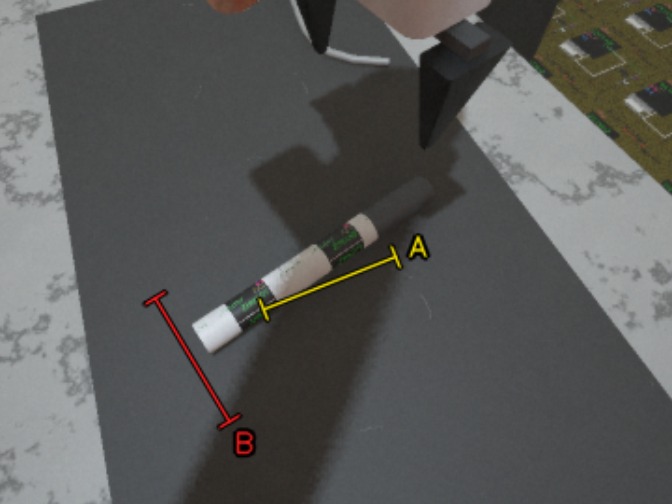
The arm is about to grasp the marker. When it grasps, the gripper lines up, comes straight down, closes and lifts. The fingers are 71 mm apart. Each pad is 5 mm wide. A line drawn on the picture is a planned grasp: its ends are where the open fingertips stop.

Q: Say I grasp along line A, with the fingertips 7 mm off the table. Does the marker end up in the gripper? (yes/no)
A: no
